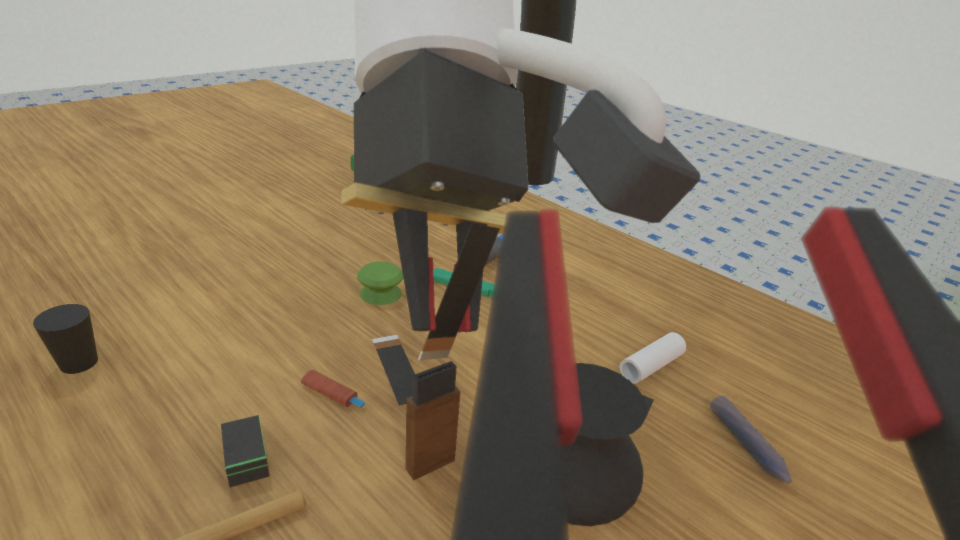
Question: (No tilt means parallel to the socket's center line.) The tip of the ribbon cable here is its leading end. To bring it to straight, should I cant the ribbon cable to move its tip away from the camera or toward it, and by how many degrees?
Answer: Tip away from the camera, 12.0°
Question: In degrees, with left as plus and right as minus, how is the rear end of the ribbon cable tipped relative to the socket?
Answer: -17.2°
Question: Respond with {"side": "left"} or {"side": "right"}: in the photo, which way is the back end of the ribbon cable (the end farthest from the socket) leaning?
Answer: {"side": "right"}
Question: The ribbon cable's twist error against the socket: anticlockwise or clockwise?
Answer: The twist error is anticlockwise.
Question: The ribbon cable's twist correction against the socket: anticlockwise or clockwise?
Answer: The twist correction is clockwise.
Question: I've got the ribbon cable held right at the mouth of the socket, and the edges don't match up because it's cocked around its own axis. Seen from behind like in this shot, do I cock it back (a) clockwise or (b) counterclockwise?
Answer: a
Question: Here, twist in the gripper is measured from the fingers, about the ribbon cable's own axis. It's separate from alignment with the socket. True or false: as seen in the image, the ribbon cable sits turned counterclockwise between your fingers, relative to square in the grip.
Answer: True
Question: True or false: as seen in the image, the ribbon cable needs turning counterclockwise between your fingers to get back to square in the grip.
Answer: False
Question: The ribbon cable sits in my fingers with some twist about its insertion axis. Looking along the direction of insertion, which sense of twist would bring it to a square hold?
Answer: Clockwise
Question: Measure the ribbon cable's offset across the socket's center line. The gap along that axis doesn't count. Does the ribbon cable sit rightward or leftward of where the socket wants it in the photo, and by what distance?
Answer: Leftward, 1 mm
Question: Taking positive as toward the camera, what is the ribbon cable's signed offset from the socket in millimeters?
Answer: +6 mm
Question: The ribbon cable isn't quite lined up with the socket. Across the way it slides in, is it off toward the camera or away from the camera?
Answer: toward
